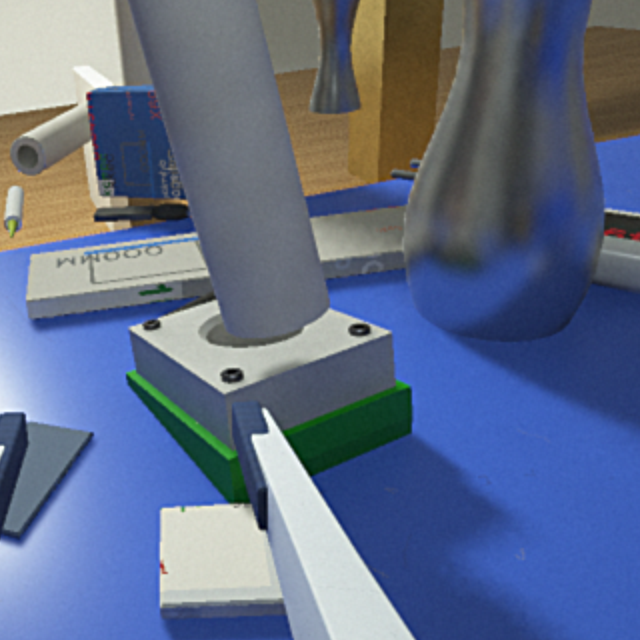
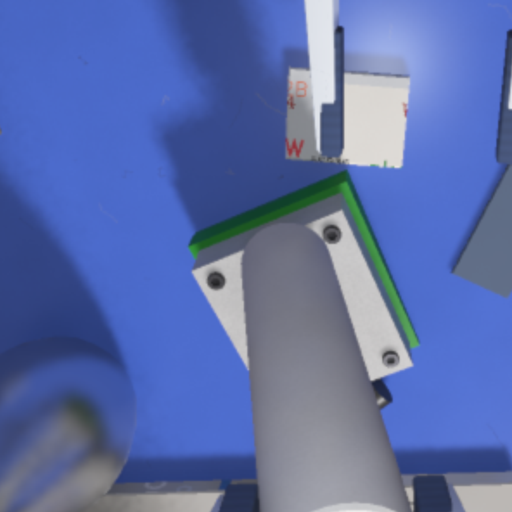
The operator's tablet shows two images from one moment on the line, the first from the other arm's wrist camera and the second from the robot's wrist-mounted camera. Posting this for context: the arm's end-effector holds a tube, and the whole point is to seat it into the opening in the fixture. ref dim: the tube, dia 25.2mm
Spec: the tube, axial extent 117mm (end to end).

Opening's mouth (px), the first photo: (253, 324)
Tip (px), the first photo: (276, 313)
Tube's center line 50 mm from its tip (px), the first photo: (219, 105)
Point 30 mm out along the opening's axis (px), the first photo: (240, 220)
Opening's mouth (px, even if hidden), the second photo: (300, 328)
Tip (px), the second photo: (286, 265)
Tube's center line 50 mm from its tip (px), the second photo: (303, 355)
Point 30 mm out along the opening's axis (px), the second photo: (295, 381)
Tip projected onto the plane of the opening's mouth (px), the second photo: (288, 246)
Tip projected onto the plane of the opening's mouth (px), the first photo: (282, 363)

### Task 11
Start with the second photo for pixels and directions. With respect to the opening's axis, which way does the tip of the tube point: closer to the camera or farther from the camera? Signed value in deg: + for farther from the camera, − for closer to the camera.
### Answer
2

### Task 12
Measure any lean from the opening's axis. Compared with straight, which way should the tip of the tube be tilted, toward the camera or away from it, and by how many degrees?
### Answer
Toward the camera, 2°

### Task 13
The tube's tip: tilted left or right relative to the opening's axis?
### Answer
Left

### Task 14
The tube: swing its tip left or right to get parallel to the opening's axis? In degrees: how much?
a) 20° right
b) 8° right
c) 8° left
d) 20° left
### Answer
b

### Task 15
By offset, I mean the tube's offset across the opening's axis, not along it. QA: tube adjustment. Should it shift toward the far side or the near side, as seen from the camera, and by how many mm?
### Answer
Far side, 27 mm

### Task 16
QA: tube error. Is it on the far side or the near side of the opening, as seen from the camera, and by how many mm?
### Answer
Near side, 27 mm
